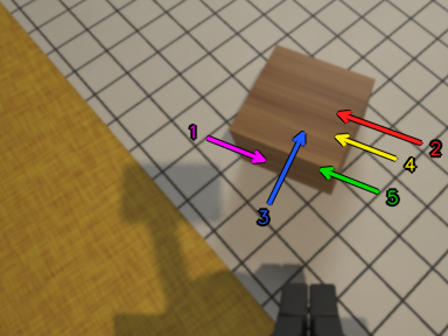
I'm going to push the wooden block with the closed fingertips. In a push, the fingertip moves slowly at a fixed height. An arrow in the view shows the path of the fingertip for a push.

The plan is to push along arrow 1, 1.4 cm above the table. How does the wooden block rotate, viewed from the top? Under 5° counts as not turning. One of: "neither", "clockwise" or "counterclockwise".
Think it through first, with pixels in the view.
The push goes from (208, 138) to (263, 160).
In the view, it goes mostly right.
The center of mass is at (304, 122).
The push's line passes below the center of mass.
Pushing right, below the center of mass, turns it counterclockwise.
Answer: counterclockwise
